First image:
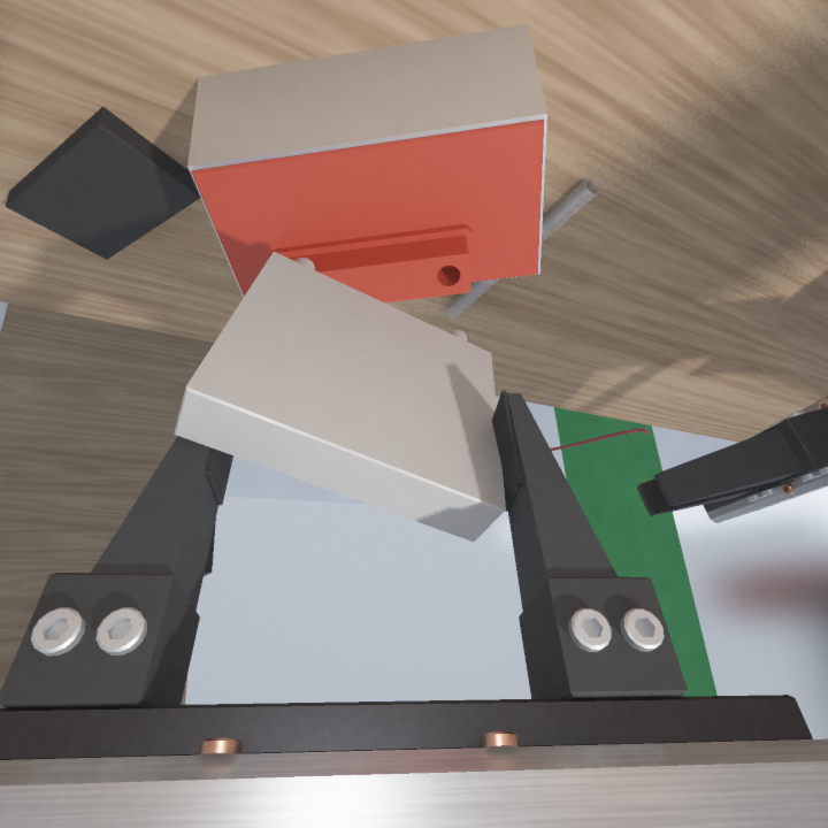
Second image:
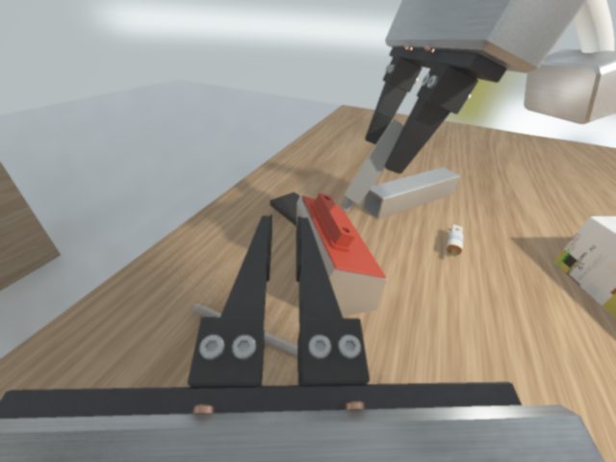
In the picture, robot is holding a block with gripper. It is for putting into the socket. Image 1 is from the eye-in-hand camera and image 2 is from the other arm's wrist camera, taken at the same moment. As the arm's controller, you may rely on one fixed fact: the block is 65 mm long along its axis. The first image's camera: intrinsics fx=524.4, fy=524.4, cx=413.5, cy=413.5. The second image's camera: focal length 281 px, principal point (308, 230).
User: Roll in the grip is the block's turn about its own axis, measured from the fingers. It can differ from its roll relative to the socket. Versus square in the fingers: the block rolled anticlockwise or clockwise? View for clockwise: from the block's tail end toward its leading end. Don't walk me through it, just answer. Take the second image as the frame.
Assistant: clockwise
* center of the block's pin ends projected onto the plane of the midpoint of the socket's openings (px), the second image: (339, 216)
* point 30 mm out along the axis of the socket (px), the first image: (366, 348)
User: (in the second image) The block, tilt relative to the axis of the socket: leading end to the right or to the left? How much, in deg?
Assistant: left, 3°
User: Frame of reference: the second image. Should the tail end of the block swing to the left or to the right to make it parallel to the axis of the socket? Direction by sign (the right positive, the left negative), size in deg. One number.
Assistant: -3
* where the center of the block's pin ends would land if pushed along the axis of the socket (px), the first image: (384, 279)
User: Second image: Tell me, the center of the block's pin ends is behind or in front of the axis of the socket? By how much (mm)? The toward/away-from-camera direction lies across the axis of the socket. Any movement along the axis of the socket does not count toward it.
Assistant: in front, 2.6 mm
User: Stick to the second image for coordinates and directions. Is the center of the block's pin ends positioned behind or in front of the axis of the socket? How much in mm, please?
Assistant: in front, 2.6 mm
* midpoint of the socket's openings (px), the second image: (335, 212)
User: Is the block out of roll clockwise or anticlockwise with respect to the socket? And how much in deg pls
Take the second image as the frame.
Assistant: clockwise, 34°
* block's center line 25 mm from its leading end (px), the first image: (372, 354)
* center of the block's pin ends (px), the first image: (383, 303)
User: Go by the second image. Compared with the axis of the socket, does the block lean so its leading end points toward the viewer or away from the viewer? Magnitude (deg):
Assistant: toward, 6°
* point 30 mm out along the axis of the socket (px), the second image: (354, 181)
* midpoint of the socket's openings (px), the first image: (371, 285)
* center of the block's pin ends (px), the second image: (347, 203)
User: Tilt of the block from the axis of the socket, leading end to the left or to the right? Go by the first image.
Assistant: right
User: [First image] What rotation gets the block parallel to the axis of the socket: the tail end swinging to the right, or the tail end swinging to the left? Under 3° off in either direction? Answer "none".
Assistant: right
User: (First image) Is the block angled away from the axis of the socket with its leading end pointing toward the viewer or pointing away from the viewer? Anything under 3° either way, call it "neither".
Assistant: away
